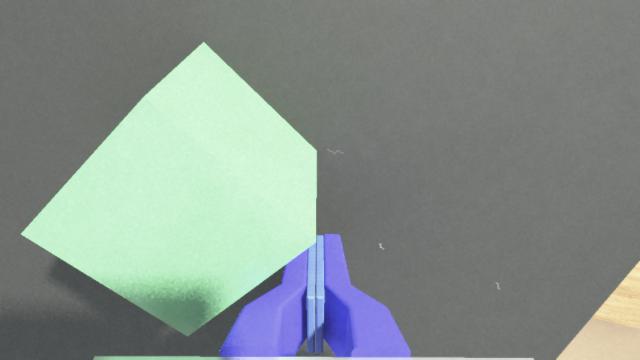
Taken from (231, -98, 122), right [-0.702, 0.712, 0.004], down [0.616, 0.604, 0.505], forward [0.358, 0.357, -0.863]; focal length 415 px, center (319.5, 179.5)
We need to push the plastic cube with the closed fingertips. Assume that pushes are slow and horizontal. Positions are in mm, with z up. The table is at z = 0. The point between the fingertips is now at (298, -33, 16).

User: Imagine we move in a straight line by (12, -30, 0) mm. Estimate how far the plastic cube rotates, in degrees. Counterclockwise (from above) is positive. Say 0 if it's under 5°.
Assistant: -37

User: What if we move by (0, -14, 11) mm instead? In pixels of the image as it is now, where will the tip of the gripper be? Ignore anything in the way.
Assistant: (281, 260)

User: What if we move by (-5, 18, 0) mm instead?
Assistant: (362, 282)
